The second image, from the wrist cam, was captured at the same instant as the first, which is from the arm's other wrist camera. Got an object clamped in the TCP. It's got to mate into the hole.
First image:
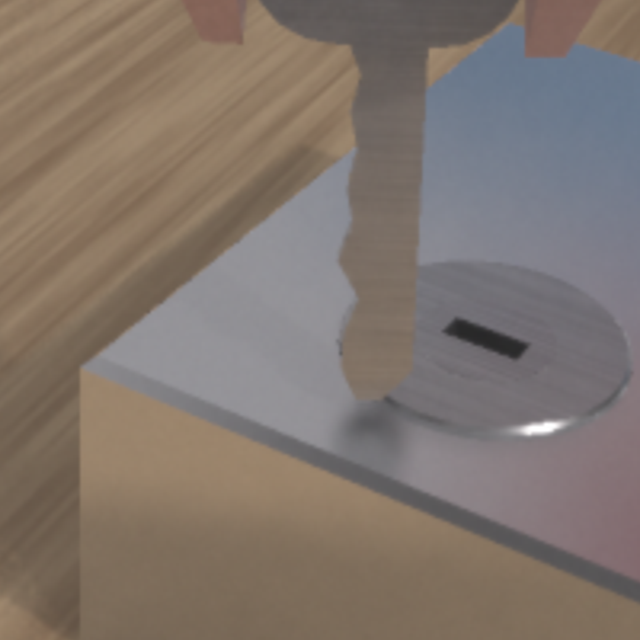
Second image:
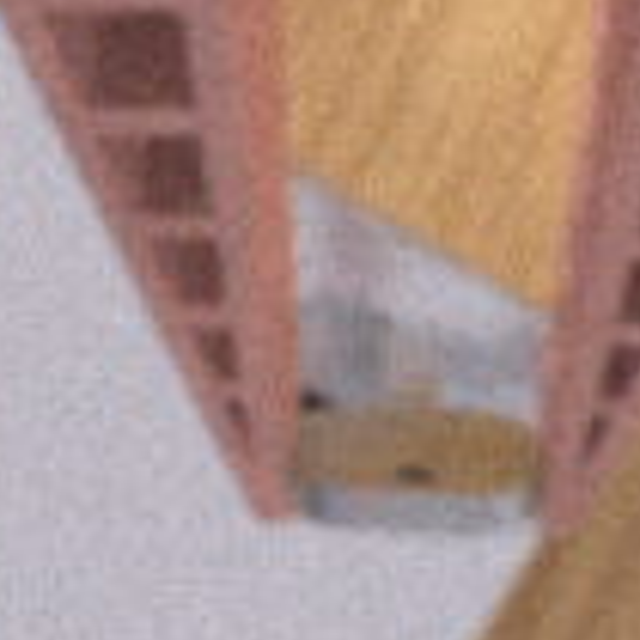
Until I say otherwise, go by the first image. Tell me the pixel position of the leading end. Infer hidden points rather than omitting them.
[368, 393]
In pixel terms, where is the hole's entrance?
[486, 339]
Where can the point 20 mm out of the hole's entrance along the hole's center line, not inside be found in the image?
[506, 156]
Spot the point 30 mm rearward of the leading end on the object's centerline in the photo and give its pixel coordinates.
[382, 74]
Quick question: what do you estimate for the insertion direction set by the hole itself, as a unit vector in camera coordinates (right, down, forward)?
[-0.06, 0.89, 0.46]
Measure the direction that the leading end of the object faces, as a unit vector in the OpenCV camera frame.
[-0.04, 0.96, 0.28]
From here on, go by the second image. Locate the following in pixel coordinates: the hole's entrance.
[326, 413]
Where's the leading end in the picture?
[421, 331]
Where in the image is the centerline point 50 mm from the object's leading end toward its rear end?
[414, 485]
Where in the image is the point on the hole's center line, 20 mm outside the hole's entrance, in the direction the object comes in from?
[311, 437]
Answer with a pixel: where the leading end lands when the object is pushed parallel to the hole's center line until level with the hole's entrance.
[421, 331]
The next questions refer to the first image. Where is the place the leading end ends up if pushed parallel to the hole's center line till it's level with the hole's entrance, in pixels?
[368, 397]
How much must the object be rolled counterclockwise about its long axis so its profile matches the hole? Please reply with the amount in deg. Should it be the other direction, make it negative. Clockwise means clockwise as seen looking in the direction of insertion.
-28
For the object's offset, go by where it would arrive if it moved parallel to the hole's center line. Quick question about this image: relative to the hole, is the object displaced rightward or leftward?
It's displaced leftward.
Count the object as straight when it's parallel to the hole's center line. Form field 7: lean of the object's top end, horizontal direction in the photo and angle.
Left, 2°
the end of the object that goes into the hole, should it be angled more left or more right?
left
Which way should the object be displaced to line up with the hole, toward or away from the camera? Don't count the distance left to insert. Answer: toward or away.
away
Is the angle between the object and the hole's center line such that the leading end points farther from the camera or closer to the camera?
Closer
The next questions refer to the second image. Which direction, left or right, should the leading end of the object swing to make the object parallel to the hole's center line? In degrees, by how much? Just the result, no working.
Right, 1 degree
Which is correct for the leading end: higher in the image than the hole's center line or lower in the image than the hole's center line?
Higher
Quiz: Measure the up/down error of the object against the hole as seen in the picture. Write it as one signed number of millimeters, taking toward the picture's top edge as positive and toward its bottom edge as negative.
+10.0 mm
